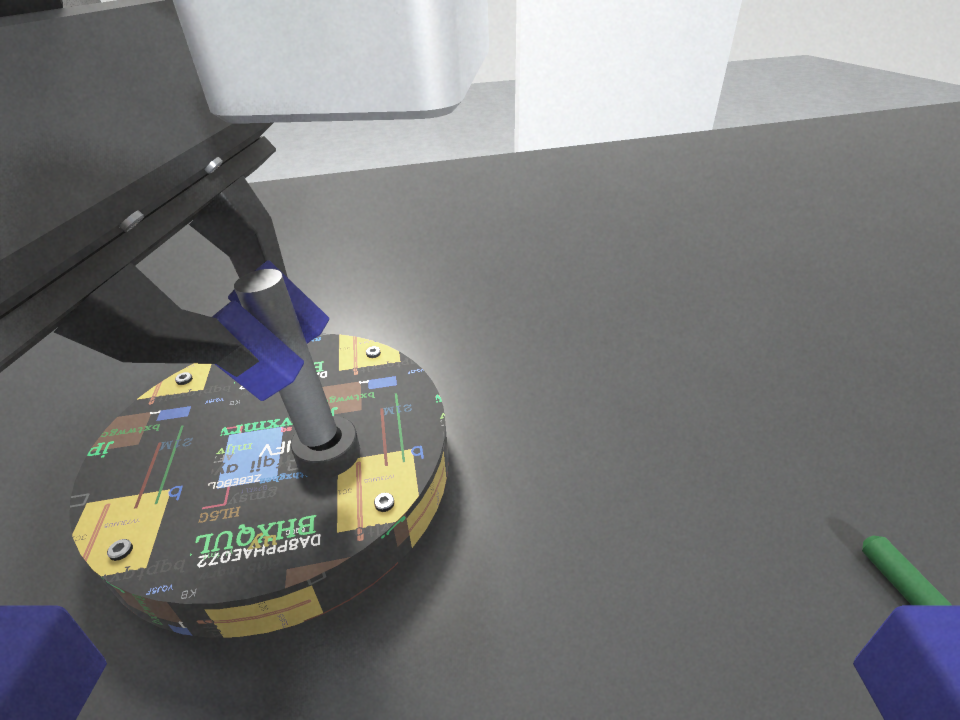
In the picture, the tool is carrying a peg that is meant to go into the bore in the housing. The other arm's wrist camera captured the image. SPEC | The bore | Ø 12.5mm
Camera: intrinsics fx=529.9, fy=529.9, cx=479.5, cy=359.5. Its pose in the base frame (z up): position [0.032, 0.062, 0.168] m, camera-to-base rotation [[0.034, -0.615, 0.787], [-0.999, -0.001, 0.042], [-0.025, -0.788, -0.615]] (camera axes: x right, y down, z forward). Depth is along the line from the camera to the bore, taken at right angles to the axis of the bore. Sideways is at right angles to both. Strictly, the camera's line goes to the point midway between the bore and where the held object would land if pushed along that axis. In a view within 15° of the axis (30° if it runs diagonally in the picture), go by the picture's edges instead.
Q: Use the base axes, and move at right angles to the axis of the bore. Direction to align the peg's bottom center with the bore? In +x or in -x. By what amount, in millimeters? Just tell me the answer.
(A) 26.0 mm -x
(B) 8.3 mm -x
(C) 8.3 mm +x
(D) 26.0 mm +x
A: C
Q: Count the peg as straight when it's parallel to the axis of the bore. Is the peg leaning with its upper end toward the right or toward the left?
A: Its upper end is leaning toward the left.
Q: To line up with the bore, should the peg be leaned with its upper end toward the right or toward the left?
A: Its upper end should be leaned toward the right.
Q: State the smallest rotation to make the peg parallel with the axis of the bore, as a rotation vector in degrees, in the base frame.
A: [4, 0, 0]
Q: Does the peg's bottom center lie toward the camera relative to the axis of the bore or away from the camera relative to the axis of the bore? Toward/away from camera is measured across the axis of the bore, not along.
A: Toward
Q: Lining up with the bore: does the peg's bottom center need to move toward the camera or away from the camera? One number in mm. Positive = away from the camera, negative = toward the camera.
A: 8.6
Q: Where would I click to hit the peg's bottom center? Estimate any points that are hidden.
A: (318, 432)
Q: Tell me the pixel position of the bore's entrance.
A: (323, 437)
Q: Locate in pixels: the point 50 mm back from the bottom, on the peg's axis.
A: (265, 298)
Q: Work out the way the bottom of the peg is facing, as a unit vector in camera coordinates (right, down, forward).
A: [0.09, 0.78, 0.61]
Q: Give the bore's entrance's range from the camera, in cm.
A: 19.2 cm
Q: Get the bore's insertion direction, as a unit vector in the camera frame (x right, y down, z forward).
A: [0.03, 0.79, 0.61]
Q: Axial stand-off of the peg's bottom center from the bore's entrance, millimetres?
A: 10.9 mm
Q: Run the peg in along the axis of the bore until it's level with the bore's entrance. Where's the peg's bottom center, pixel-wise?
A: (325, 455)
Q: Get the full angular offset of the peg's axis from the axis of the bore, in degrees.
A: 4 degrees
